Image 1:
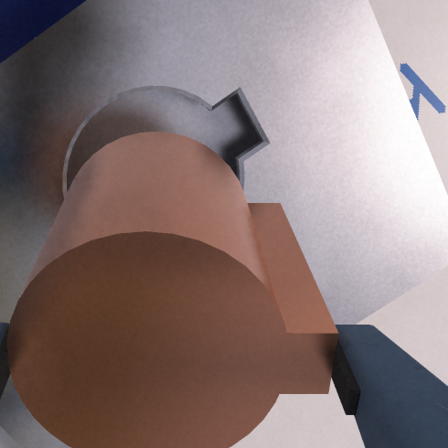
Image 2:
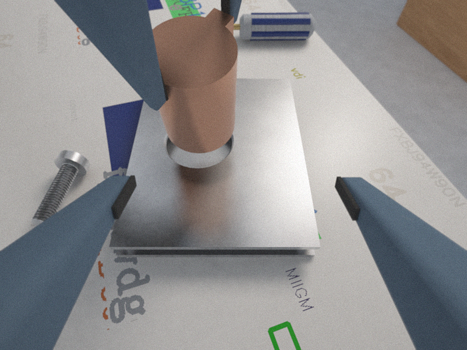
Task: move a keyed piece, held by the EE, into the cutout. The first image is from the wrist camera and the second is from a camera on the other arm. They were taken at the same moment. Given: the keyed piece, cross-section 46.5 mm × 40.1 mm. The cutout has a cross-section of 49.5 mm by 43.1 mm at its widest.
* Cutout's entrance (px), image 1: (155, 184)
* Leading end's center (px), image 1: (156, 225)
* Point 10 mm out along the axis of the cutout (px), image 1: (161, 193)
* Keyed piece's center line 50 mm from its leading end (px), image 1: (148, 349)
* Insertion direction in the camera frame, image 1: [-0.16, -0.41, 0.90]
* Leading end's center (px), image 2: (200, 122)
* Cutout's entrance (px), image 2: (199, 140)
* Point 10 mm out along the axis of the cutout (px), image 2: (197, 129)
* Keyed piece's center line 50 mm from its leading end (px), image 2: (190, 56)
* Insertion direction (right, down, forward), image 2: [-0.02, 0.57, 0.82]
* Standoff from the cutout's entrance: 20.5 mm
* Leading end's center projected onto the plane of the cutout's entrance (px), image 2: (202, 146)
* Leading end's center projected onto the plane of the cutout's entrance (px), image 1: (144, 203)
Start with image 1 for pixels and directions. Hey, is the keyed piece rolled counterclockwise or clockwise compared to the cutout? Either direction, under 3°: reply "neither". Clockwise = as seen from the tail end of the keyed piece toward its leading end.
Clockwise
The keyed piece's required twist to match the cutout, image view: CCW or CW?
CCW
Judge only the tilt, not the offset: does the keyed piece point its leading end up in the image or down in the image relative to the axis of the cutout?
Up
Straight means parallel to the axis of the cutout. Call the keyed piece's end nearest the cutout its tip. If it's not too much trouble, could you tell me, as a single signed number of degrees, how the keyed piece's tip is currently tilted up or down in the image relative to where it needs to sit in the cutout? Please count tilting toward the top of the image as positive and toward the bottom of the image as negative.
+6.0°
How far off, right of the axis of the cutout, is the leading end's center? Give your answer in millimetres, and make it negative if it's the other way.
-2.9
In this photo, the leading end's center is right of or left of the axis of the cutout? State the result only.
Left
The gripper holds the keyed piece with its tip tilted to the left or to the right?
The tip is tilted to the right.
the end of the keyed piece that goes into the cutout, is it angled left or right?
right
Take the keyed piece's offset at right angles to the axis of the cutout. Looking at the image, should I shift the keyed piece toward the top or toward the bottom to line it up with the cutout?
Shift it toward the top of the image.
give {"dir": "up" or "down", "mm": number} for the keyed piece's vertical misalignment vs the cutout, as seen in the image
{"dir": "down", "mm": 4.7}
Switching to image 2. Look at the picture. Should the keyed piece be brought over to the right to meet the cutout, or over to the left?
left
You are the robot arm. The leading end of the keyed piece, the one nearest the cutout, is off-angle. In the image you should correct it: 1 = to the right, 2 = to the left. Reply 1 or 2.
2
